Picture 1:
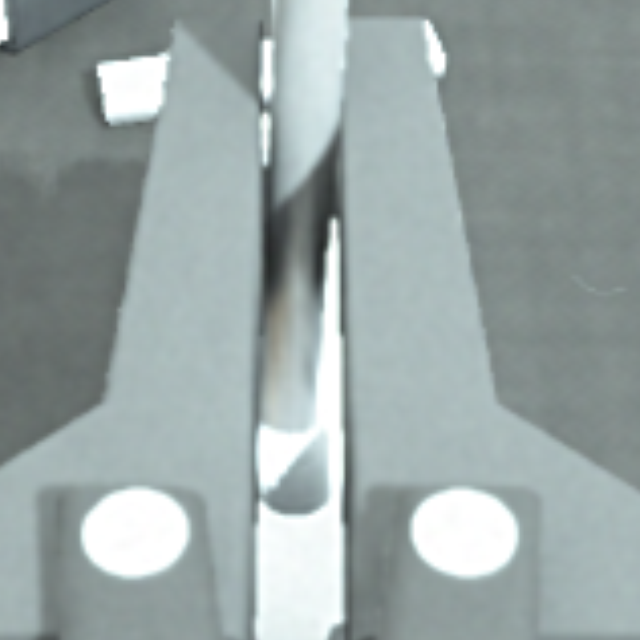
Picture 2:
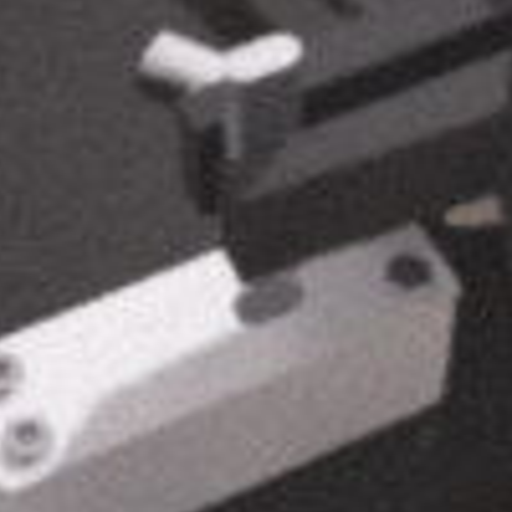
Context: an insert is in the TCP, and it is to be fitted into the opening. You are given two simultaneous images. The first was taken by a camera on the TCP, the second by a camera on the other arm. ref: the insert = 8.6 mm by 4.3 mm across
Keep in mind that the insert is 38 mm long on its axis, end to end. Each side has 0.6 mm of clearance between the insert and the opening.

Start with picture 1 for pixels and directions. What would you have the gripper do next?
It's lined up and straight, so guide it straight in.
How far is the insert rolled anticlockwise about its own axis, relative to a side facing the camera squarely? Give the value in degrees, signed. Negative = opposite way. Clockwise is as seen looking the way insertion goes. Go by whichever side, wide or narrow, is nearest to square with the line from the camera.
2
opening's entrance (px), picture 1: [294, 463]
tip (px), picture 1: [289, 389]
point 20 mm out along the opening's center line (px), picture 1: [297, 266]
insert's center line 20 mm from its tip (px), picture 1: [300, 177]
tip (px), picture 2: [267, 270]
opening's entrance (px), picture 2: [268, 300]
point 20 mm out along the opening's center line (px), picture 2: [267, 205]
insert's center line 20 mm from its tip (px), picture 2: [264, 166]
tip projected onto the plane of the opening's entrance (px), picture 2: [267, 304]
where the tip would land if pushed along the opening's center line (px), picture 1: [288, 459]
